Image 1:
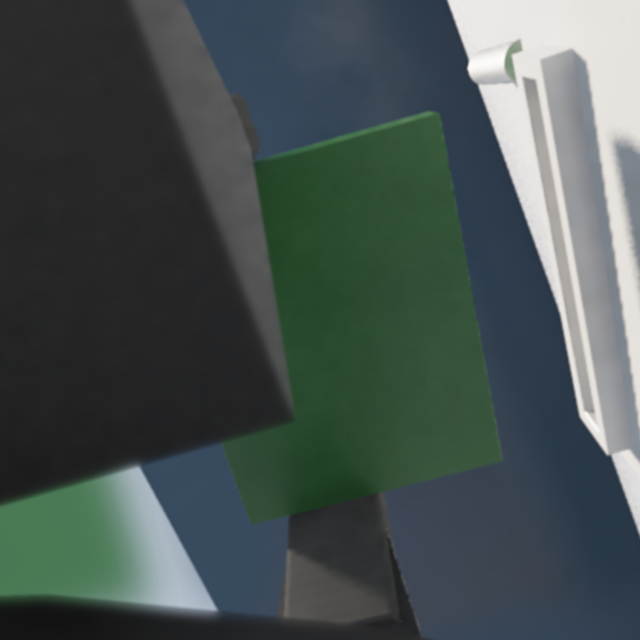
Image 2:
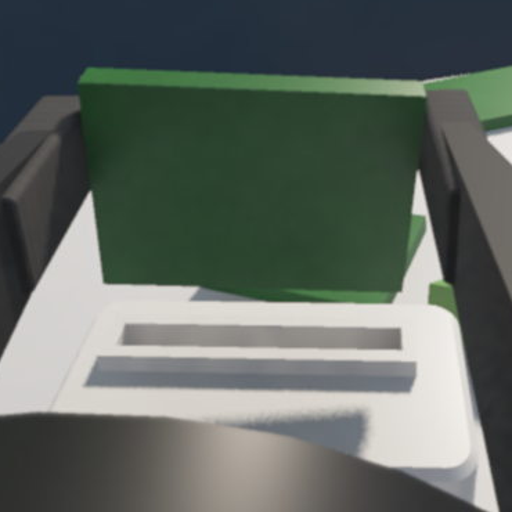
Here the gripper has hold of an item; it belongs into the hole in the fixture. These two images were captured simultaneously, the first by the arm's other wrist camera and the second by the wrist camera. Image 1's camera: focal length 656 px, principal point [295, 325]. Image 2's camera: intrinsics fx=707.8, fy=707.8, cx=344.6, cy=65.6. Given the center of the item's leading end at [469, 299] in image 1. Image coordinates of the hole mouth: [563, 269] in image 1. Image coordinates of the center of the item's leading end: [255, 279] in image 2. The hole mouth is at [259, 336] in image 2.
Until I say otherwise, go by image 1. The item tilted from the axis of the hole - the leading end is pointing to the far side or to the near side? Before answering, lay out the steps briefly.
If it were straight, the item would be seen about 83° from end-on
It's seen about 78° from end-on
Its tail end leans 83 - 78 = 5° to the near side, so its leading end points to the far side
So: far side

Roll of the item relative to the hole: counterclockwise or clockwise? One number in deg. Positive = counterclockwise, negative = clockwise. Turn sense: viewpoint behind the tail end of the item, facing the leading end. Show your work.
Across its leading end, its midline runs from [434, 111] to [497, 452]
Matched to the hole, that would run from [437, 112] to [494, 447]
So it's rolled about 3° counterclockwise
So: 3

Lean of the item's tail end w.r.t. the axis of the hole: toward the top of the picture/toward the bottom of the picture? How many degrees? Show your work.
Leading end at [469, 299]
30 mm back along its center line: [313, 340]
If it were straight, that would be at [315, 345]
The difference has a component of 5.2 px toward the top of the picture
At about 5.26 px/mm, that's 5.2 / 5.26 = 1.0 mm
Its tail end leans asin(1.0 / 30) = 2° that way, so its leading end points toward the bottom of the picture
So: up, 2°
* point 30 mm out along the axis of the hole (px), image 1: [404, 318]
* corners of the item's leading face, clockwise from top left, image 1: [430, 110], [439, 112], [503, 461], [492, 443]
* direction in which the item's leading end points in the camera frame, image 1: [0.96, -0.26, -0.05]
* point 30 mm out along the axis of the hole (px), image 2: [252, 234]
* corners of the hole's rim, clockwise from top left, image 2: [124, 323], [400, 328], [402, 349], [115, 344]
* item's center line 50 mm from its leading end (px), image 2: [255, 92]
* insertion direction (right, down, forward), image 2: [0.01, 0.92, 0.39]
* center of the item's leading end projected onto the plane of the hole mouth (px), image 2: [259, 337]
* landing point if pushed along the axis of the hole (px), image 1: [564, 270]
